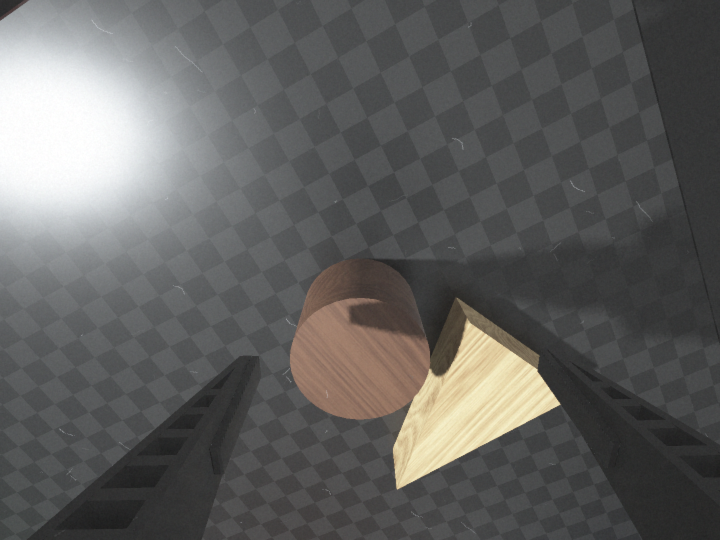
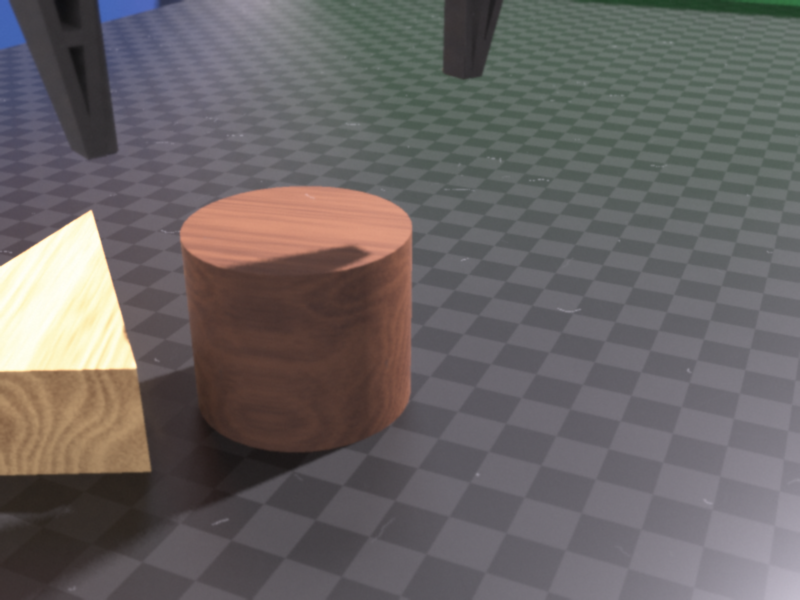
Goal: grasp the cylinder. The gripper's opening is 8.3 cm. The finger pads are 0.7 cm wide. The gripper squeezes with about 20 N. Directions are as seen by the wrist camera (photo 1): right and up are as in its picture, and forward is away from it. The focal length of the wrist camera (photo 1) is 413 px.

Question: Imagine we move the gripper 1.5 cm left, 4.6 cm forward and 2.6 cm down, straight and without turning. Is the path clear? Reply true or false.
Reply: true

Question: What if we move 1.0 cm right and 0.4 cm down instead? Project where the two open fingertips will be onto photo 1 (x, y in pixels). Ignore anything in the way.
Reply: (293, 379) and (570, 373)

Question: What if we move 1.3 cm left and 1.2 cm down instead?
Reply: (218, 405) and (495, 400)

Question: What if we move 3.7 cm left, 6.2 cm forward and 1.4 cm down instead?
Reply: (210, 365) and (395, 361)

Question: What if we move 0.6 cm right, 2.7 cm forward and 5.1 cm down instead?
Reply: (294, 490) and (522, 486)

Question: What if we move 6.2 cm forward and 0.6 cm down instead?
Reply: (293, 347) and (478, 343)

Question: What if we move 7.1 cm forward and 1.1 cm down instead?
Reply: (296, 354) and (473, 350)

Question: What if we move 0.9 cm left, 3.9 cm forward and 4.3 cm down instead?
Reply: (261, 451) and (472, 447)
